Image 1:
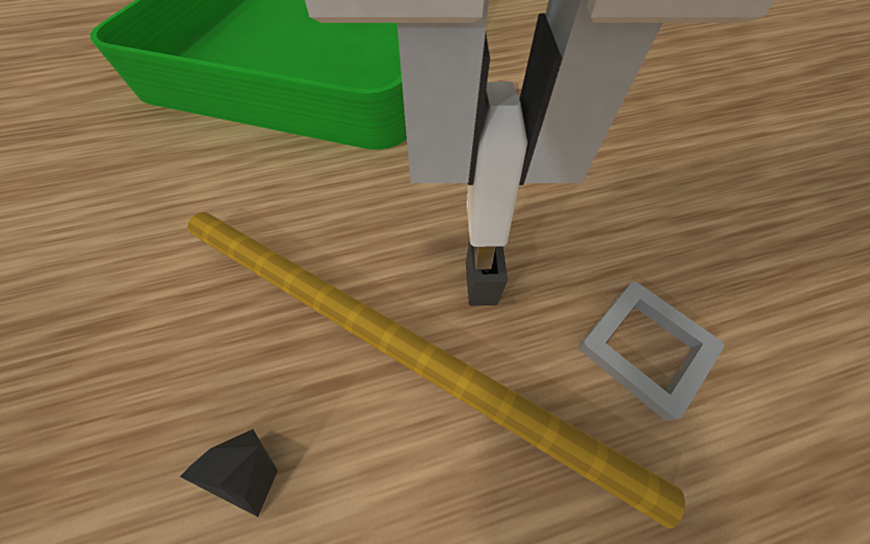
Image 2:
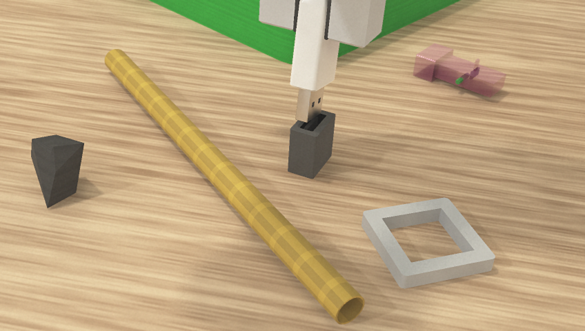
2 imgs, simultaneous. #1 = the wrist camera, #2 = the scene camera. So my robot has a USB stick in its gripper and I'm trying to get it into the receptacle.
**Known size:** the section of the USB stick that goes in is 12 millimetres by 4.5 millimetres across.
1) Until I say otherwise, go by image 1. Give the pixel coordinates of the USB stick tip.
[481, 254]

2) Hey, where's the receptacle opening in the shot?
[488, 256]

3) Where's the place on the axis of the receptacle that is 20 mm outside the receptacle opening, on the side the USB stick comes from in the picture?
[499, 214]

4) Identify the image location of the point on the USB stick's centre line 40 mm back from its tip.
[498, 121]

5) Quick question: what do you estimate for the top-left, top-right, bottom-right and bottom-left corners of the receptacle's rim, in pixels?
[478, 239], [494, 239], [498, 274], [482, 274]

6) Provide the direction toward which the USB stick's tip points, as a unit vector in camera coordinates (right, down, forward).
[0.02, 0.64, 0.77]

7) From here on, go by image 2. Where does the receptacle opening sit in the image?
[313, 121]

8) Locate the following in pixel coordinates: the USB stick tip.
[308, 116]

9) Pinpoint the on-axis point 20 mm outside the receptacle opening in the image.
[317, 68]

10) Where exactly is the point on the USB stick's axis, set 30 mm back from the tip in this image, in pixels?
[319, 30]

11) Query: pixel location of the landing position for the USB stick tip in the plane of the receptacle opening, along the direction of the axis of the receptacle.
[307, 119]

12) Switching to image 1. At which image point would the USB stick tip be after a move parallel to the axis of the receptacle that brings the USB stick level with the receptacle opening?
[481, 256]

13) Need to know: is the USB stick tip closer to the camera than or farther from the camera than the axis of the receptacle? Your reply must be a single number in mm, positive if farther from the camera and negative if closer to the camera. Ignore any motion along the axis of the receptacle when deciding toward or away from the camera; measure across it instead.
-1

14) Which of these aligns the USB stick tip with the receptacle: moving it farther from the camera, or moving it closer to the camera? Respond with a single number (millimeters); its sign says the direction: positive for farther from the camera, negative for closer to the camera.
1

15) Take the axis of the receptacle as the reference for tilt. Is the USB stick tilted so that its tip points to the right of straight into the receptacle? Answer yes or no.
yes

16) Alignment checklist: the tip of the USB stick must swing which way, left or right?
left

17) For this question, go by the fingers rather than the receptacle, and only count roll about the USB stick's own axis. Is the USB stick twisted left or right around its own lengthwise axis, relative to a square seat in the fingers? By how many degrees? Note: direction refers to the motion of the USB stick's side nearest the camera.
0°

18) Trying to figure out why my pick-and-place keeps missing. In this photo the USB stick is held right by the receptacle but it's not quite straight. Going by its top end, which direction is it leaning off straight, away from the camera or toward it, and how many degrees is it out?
Away from the camera, 10°

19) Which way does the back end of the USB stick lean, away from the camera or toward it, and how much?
Away from the camera, 10 degrees.

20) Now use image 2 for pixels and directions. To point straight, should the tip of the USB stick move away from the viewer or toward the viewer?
away
